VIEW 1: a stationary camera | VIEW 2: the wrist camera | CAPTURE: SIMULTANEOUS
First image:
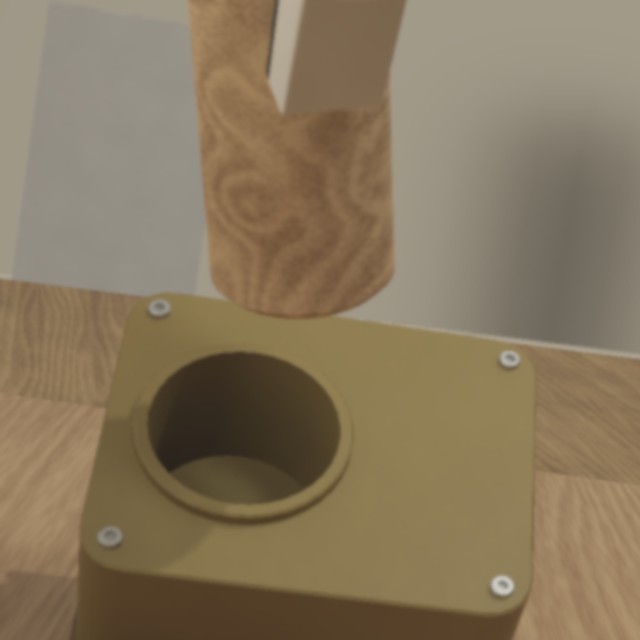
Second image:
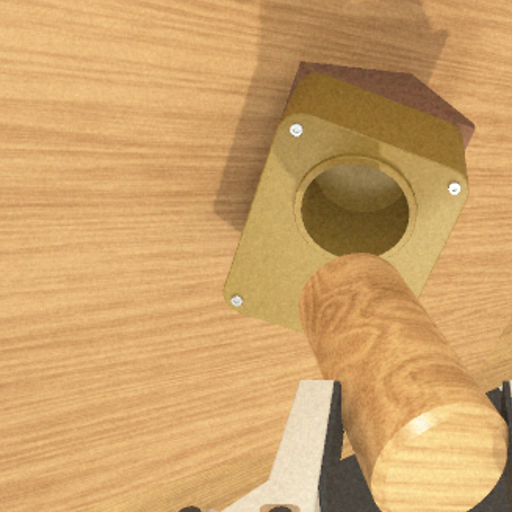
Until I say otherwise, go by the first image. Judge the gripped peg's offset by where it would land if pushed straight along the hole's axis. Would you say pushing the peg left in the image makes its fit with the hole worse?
No
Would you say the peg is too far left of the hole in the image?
No
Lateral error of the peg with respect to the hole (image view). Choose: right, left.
Right
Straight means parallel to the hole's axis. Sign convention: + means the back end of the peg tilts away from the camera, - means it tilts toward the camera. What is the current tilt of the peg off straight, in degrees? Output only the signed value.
+19
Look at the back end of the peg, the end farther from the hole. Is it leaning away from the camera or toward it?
Away
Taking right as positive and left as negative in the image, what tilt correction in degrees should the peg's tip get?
-11°
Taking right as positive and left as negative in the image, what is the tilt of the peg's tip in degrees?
11°
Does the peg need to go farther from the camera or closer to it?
Closer to the camera, by 4 mm.
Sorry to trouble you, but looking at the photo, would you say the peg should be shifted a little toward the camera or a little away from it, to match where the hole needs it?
toward
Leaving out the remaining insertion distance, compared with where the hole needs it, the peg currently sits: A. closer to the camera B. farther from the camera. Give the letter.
B
